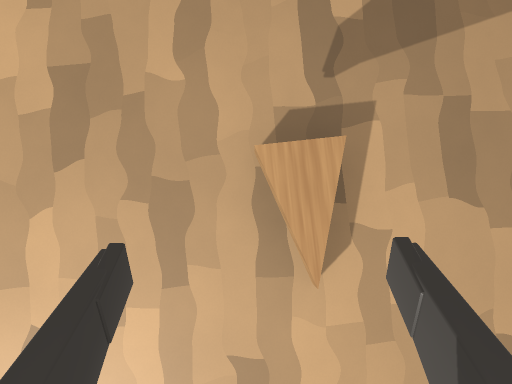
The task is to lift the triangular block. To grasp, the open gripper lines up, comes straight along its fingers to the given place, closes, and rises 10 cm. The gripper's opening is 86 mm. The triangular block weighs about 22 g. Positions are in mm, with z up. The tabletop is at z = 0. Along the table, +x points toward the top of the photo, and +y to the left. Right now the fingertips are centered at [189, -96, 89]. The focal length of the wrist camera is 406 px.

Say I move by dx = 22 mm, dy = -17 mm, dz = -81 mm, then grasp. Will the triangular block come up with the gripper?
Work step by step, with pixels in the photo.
Open fingertips: [210, 209] and [370, 205]
Their height above the table: 9 mm
Way in: clear.
The fingers overlap it by 20 mm from their tips.
Width at the pads: 29 mm
Once gripped, the pads press on it about 20° from head-on.
Weight: about 22 g
Center of mass: [303, 190]
The pads can hold that.
Answer: Yes.
